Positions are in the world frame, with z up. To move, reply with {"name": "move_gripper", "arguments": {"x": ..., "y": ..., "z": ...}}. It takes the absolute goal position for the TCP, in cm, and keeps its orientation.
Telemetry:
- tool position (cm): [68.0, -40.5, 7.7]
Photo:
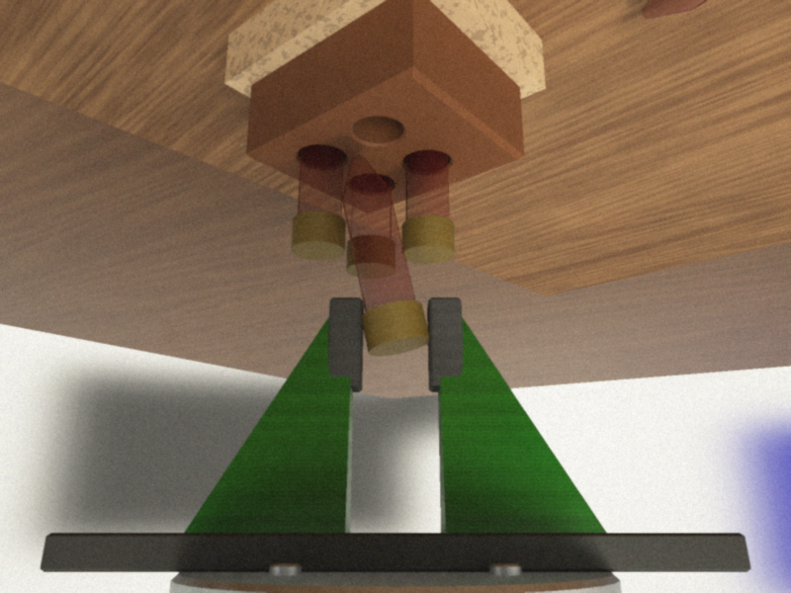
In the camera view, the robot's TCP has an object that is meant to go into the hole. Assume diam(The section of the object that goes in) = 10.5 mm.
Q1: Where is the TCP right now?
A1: [68.0, -40.5, 7.7]

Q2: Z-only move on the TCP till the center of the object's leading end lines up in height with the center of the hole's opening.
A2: {"name": "move_gripper", "arguments": {"x": 68.0, "y": -40.5, "z": 6.9}}
